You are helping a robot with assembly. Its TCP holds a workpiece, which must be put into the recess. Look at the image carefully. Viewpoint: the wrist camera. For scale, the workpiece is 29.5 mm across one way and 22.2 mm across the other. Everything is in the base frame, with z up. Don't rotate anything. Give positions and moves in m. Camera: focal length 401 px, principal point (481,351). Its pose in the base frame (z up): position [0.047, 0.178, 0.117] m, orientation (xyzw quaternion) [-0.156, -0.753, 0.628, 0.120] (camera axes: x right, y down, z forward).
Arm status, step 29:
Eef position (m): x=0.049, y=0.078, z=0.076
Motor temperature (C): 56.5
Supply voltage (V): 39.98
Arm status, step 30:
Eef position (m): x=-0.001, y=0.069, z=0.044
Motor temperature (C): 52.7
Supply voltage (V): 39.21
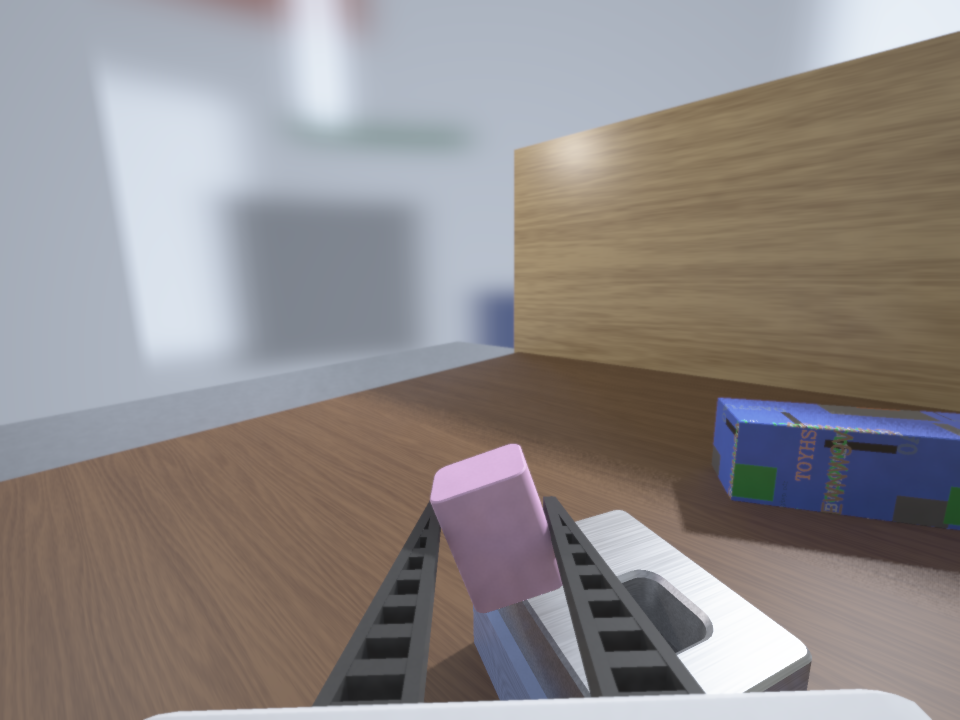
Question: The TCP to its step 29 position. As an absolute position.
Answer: x=0.049, y=0.078, z=0.076

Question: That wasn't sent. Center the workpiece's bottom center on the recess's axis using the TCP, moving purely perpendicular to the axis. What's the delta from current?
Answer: x=-0.032, y=0.020, z=0.000

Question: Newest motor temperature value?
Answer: 52.7 C
